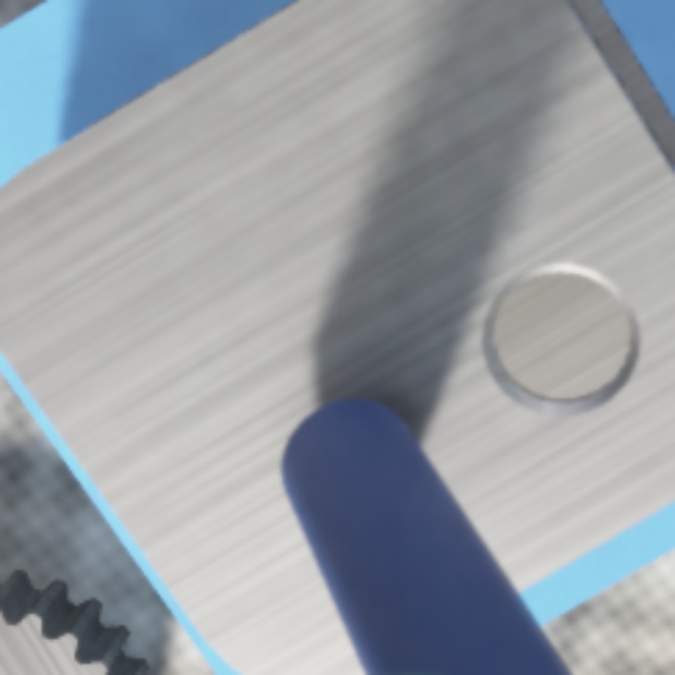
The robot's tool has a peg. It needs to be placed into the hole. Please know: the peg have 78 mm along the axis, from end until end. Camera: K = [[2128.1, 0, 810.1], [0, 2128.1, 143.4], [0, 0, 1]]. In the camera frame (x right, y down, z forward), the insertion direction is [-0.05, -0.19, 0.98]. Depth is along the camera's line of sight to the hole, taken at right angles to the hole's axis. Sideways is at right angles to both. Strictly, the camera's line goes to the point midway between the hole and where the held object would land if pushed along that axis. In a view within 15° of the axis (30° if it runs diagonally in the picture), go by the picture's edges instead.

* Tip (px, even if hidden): (346, 459)
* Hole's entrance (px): (561, 340)
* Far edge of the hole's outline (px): (537, 402)
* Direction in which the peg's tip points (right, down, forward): [-0.36, -0.16, 0.92]
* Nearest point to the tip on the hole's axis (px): (559, 345)
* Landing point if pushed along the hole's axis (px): (349, 453)
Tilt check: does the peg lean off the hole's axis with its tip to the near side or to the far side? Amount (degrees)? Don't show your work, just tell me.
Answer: 7.6° to the far side
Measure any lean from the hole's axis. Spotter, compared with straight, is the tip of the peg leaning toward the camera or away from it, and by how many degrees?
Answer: Away from the camera, 7.6°
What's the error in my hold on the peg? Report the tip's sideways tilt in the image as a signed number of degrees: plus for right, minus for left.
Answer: -16.9°
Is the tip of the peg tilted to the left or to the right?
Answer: The tip is tilted to the left.
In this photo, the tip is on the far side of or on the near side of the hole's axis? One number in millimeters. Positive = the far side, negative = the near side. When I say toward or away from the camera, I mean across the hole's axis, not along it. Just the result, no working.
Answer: 15
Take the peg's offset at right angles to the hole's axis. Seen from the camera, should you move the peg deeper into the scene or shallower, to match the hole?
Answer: Shallower
